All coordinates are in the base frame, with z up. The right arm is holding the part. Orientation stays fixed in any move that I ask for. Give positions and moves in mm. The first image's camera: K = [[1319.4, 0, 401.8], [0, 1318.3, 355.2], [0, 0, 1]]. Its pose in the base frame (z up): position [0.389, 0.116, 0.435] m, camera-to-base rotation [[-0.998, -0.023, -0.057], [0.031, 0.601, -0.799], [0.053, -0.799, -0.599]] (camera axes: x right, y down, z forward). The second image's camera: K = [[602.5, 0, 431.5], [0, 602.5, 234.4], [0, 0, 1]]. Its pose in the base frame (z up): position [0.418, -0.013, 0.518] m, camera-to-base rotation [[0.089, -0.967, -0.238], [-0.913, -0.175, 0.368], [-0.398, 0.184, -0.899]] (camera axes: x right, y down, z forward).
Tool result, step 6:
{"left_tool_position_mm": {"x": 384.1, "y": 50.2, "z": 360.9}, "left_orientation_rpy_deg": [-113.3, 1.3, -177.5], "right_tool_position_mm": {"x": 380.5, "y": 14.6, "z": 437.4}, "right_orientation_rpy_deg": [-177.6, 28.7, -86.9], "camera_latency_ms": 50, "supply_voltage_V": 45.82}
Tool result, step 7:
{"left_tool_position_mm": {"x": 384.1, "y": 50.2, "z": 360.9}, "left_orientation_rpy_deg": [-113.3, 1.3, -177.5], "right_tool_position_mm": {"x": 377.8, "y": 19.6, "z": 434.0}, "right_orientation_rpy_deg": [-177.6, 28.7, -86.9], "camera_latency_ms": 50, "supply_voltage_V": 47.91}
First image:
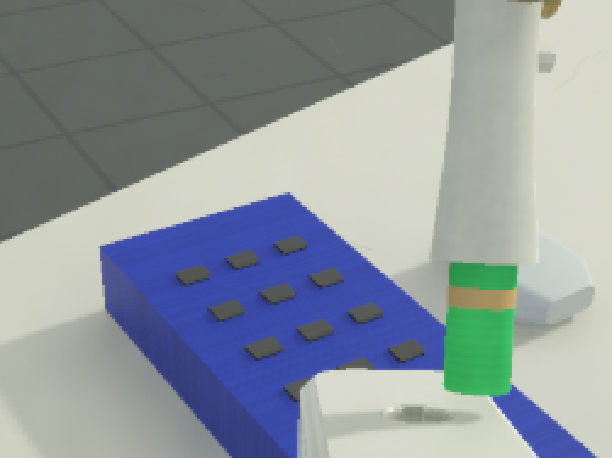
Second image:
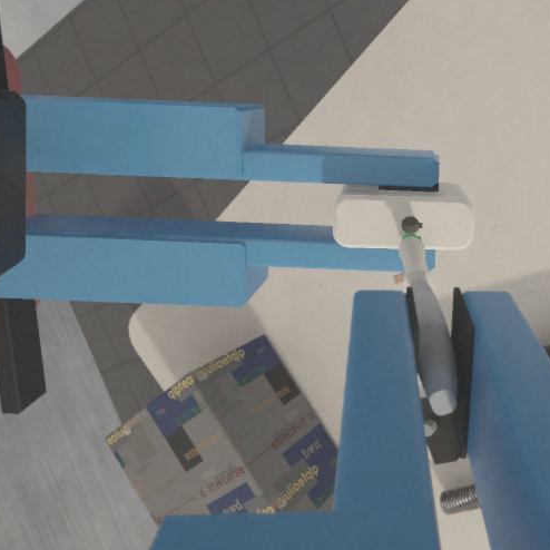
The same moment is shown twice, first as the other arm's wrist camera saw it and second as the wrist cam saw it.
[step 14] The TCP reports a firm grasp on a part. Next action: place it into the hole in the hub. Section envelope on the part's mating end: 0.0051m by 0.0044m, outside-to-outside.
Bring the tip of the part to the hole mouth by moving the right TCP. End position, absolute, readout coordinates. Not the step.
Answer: {"x": 381.6, "y": 20.5, "z": 432.6}

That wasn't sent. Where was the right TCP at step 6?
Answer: {"x": 380.5, "y": 14.6, "z": 437.4}

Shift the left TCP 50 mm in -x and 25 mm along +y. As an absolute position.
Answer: {"x": 334.1, "y": 75.2, "z": 360.9}
